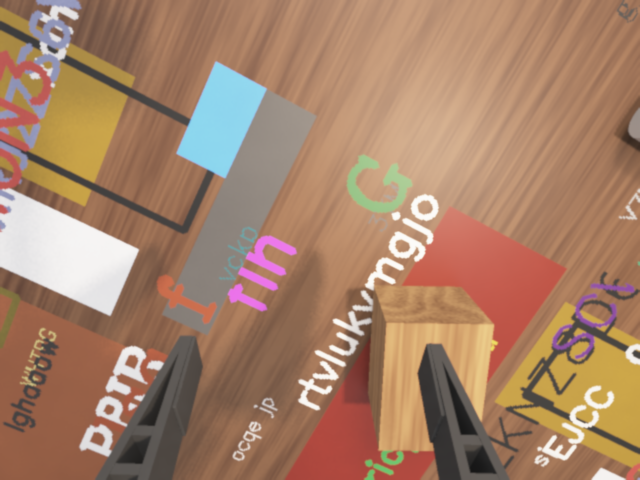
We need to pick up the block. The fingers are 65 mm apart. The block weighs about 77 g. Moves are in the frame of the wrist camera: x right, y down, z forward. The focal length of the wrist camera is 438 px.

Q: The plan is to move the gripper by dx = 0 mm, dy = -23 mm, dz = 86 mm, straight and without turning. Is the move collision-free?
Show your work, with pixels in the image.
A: Path of the gripper's tip: (310, 355) to (314, 262)
Height above the table: 98 mm to 9 mm
After 67 mm, a finger hits the block at (407, 323).
Answer: No.

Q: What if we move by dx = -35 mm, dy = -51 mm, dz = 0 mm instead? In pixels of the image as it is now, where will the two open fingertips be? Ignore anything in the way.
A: (81, 177) and (303, 185)

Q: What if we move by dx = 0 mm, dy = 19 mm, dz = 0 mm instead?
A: (199, 415) and (421, 422)
